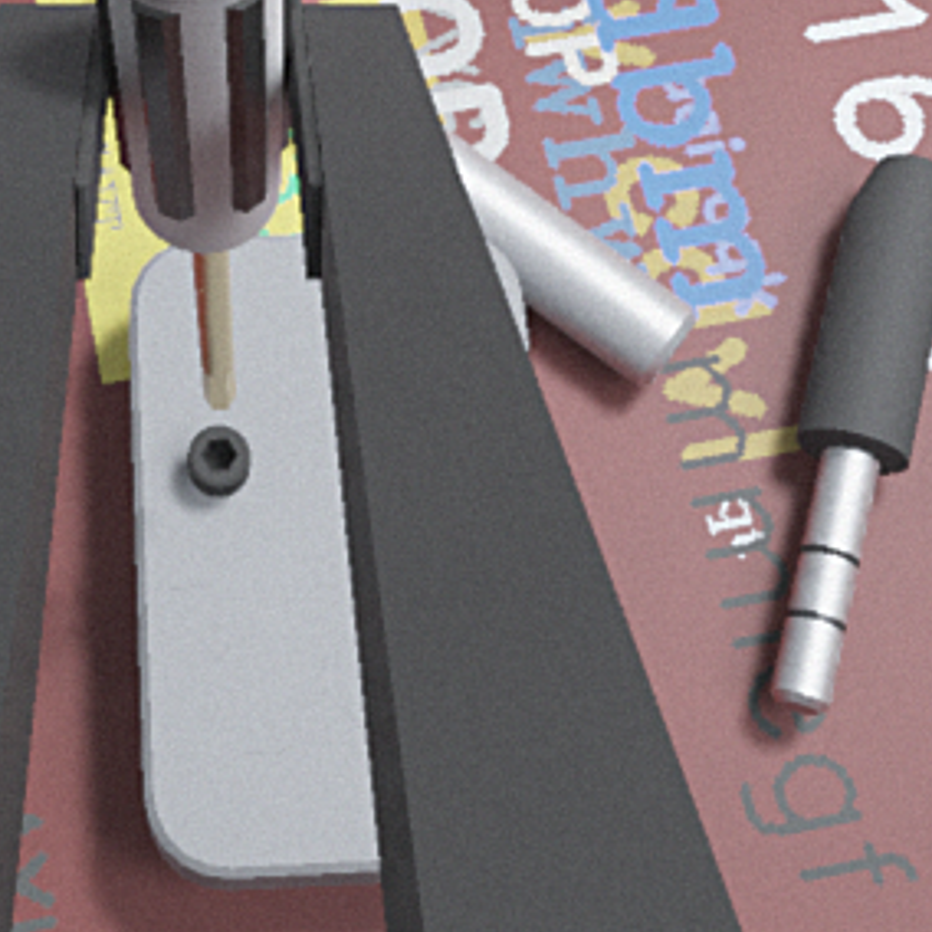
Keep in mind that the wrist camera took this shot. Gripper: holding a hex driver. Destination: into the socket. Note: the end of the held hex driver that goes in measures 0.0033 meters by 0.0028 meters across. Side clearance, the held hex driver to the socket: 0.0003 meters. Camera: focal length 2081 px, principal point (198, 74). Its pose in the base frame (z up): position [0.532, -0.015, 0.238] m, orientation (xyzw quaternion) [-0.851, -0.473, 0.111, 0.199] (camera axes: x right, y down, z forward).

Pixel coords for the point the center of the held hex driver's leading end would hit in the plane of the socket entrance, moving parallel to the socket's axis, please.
(218, 444)
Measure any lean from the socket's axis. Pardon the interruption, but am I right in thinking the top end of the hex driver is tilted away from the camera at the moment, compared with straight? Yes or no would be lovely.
Yes
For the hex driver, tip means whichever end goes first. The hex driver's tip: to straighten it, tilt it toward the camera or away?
Away, by 2°.
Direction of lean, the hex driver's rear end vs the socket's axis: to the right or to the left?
Left
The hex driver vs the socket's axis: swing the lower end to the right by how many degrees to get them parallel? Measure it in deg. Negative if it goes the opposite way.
-2
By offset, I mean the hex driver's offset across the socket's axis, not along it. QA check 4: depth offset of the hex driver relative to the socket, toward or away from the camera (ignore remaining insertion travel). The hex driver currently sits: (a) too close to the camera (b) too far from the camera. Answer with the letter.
b
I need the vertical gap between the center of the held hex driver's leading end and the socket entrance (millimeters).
16.5
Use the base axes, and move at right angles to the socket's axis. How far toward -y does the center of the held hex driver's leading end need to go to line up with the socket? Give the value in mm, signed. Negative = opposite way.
0.5
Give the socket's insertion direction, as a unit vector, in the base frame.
[0.00, 0.00, -1.00]
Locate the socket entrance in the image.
(219, 454)
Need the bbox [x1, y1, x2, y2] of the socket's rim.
[201, 438, 236, 470]
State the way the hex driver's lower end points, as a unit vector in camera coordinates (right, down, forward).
[0.03, 0.48, 0.88]
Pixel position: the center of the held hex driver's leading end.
(219, 397)
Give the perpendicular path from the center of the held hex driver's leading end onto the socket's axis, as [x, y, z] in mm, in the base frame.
[1.0, -0.5, 0.0]
